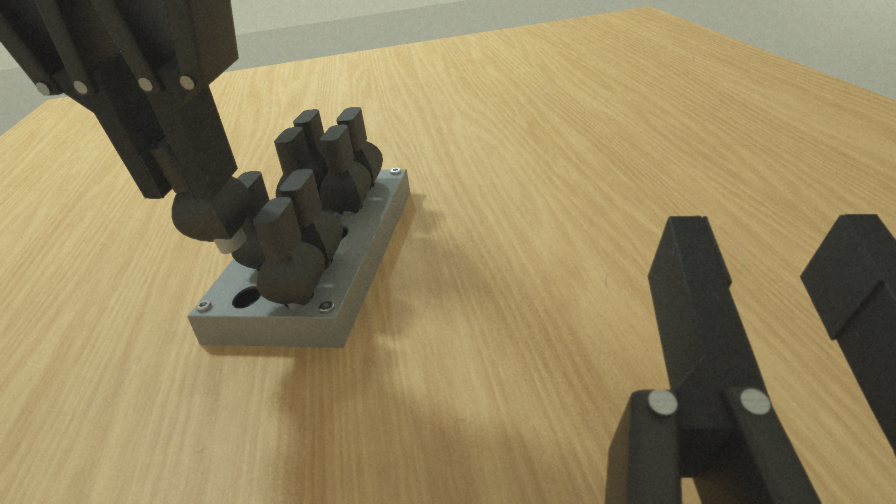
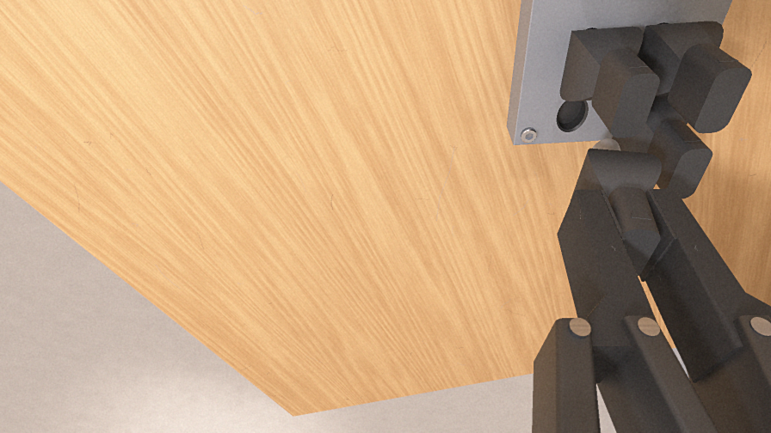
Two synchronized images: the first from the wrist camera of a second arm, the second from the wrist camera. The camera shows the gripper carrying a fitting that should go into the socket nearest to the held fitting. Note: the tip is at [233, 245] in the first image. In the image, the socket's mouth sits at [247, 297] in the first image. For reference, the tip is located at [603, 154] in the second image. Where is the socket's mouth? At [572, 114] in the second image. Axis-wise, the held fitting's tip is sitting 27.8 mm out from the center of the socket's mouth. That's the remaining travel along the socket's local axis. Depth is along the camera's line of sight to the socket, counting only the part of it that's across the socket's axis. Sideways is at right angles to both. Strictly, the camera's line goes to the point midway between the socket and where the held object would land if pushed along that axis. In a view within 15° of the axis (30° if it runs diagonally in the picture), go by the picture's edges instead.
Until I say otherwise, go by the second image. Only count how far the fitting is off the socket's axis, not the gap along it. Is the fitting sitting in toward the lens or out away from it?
out
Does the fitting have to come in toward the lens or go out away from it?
in
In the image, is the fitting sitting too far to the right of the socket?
Yes
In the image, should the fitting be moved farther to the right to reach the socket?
No
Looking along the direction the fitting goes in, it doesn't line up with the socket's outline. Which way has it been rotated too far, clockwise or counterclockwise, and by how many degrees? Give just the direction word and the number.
clockwise 3
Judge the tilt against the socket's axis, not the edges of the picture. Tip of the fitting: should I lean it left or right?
Left.
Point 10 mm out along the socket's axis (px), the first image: [240, 278]
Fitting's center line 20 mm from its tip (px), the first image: [210, 204]
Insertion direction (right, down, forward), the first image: [0.11, 0.83, 0.54]
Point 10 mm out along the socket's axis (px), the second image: [579, 127]
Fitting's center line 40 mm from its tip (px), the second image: [624, 232]
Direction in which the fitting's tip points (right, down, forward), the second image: [0.19, -0.68, 0.71]
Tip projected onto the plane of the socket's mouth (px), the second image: [579, 116]
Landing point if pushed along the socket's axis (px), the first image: [252, 298]
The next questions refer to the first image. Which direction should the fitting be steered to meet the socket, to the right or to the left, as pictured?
It should be steered to the left.
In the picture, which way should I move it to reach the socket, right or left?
left
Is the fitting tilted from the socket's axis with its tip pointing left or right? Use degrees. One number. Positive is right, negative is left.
9
